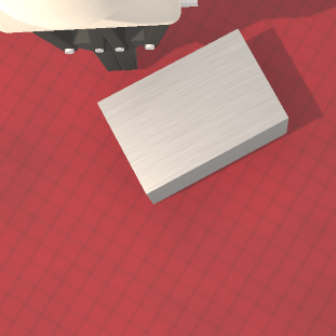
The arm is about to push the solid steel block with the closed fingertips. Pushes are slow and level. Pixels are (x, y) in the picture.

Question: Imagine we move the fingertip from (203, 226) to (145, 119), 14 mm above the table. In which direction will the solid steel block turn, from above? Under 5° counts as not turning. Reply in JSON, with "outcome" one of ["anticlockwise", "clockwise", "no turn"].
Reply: {"outcome": "clockwise"}

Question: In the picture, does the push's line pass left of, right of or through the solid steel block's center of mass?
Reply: Left of it

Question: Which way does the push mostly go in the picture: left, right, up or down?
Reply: up
